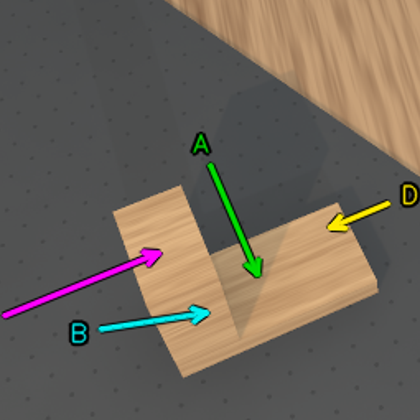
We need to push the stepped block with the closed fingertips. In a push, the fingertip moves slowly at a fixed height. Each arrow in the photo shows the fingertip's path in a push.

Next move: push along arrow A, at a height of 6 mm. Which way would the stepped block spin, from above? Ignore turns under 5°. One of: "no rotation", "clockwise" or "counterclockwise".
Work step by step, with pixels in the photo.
The push goes from (210, 165) to (257, 274).
In the photo, it goes mostly down.
The center of mass is at (213, 282). Projected to the push's height, it's at (221, 304).
The push's line passes right of the center of mass.
Pushing down, right of the center of mass, turns it clockwise.
Answer: clockwise
